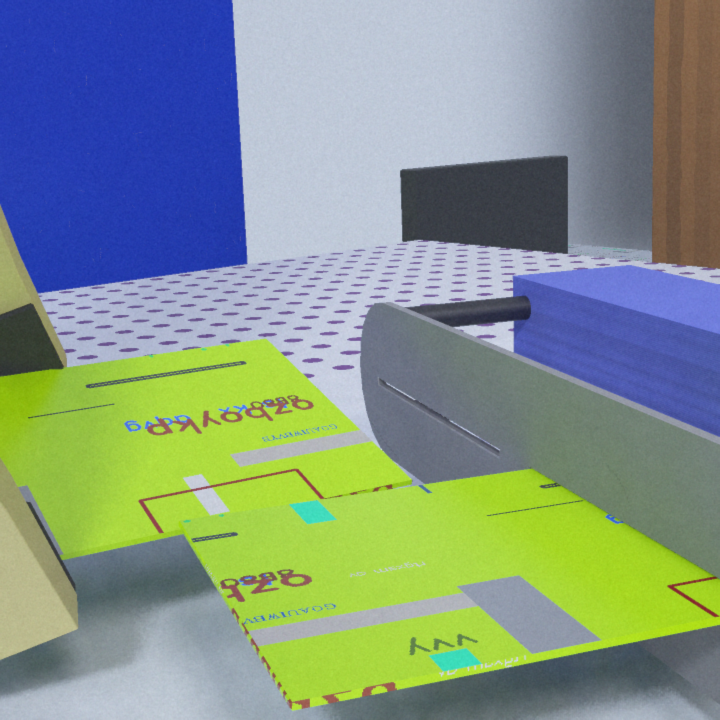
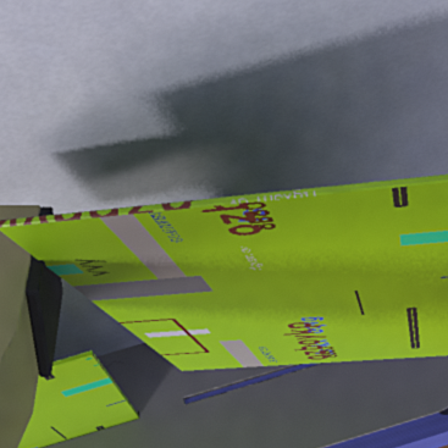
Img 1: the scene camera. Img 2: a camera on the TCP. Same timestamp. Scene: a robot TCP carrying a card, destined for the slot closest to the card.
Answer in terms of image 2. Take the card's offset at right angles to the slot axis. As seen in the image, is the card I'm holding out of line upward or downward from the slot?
downward
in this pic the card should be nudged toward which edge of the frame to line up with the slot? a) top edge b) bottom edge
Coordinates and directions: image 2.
a
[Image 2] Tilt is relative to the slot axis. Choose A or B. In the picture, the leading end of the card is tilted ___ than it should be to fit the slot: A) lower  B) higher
B
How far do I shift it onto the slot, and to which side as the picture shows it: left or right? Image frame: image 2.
1.2 mm to the left
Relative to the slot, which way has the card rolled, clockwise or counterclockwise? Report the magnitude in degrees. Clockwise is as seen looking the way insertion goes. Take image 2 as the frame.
clockwise, 15 degrees
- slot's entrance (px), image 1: (431, 413)
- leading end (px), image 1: (332, 403)
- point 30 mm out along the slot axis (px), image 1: (264, 434)
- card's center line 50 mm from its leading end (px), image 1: (36, 455)
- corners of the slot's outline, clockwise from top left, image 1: (379, 379), (495, 448), (495, 455), (380, 385)
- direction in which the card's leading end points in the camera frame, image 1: [0.88, -0.14, 0.45]
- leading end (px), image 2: (316, 360)
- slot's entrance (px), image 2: (306, 364)
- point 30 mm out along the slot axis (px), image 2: (310, 324)
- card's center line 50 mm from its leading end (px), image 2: (275, 290)
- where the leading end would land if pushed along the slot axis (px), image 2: (313, 381)
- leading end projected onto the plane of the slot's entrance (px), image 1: (430, 392)
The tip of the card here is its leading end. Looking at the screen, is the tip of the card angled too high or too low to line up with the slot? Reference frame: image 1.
Too high
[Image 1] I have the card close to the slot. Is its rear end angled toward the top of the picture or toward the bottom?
Bottom
